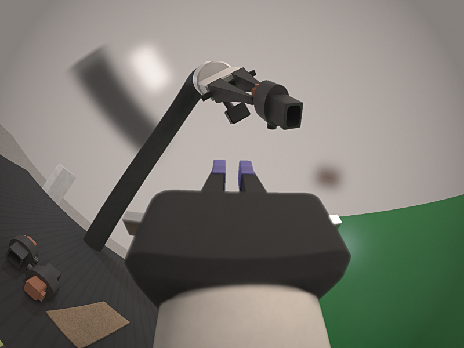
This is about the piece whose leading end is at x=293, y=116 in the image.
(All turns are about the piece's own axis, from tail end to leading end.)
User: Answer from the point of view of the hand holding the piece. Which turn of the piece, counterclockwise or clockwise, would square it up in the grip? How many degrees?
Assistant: clockwise, 19°
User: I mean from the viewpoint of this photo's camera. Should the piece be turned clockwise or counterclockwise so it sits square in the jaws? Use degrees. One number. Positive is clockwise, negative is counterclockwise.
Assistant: -19
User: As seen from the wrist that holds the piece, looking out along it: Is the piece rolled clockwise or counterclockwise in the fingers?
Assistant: counterclockwise
